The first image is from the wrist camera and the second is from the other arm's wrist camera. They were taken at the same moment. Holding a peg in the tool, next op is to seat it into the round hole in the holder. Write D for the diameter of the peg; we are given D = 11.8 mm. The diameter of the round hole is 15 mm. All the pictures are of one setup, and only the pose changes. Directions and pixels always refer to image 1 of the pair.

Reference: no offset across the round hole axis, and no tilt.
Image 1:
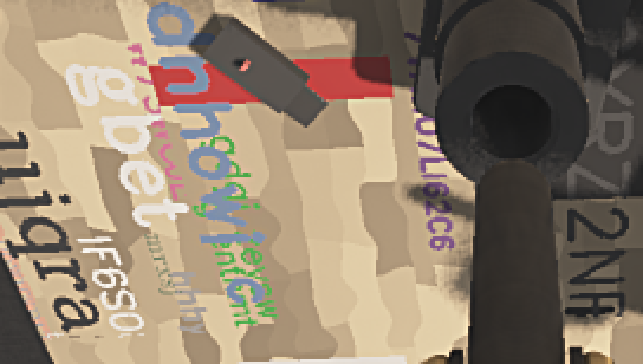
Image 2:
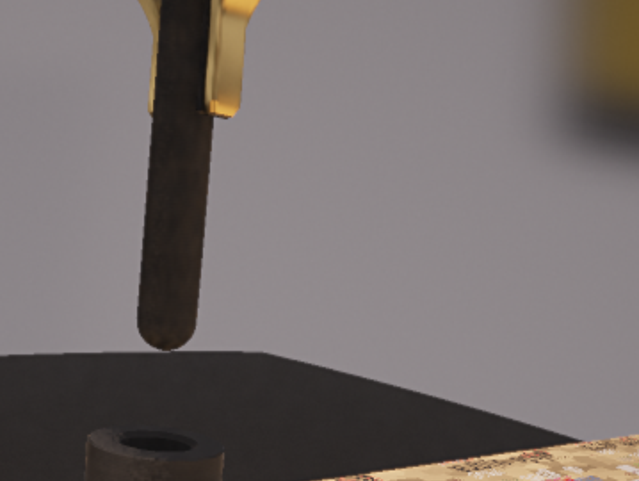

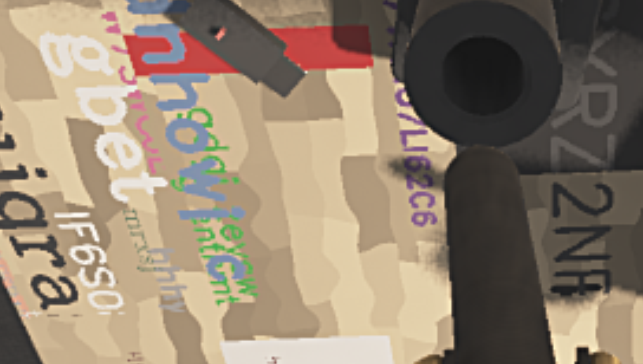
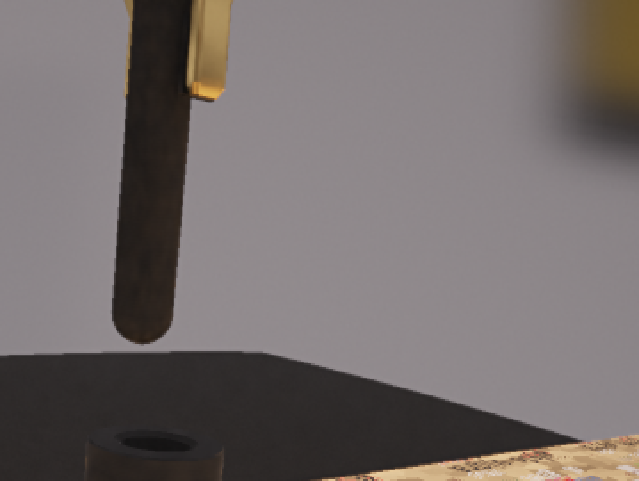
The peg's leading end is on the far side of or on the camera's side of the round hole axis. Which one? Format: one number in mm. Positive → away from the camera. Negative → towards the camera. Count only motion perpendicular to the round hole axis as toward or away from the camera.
5.6
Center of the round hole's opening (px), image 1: (483, 79)
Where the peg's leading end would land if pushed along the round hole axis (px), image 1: (482, 108)

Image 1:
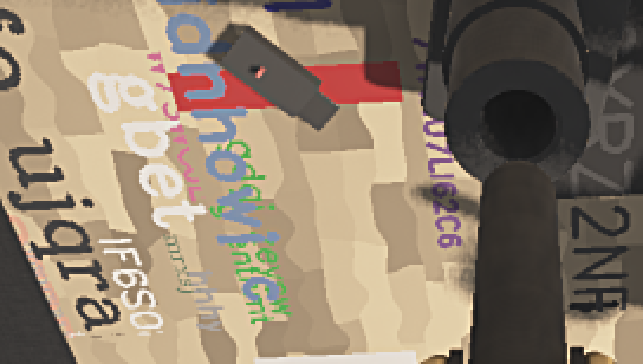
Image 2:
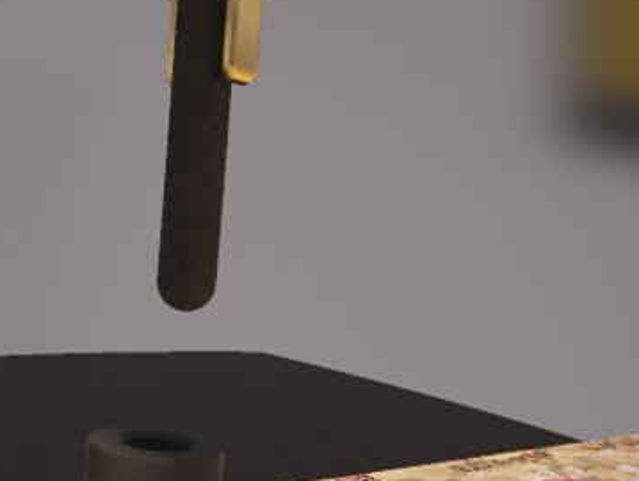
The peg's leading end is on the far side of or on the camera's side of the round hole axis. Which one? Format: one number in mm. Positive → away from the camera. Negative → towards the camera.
-4.2
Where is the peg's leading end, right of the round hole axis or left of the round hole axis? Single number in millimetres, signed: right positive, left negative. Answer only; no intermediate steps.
-0.1
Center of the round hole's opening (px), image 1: (517, 128)
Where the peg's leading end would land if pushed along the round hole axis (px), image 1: (516, 108)

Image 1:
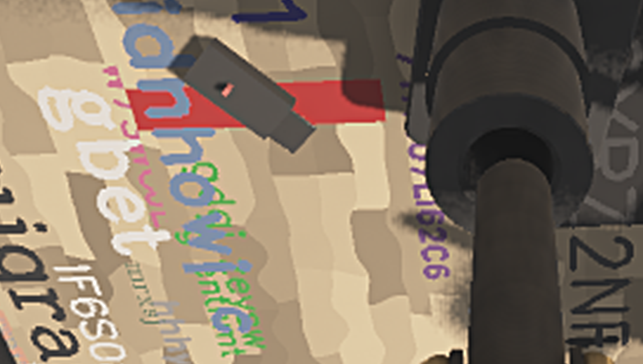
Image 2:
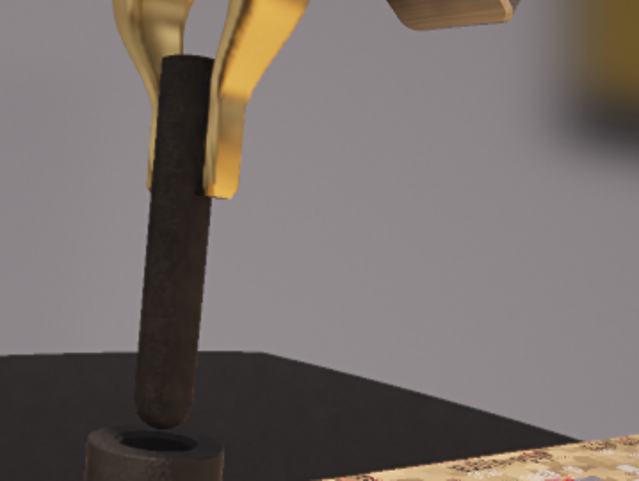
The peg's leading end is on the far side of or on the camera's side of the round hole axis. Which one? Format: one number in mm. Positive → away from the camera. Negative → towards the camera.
-0.3
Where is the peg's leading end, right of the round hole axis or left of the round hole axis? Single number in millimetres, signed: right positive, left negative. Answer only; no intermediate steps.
0.6
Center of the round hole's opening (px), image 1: (509, 171)
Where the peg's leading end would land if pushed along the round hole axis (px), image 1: (513, 169)
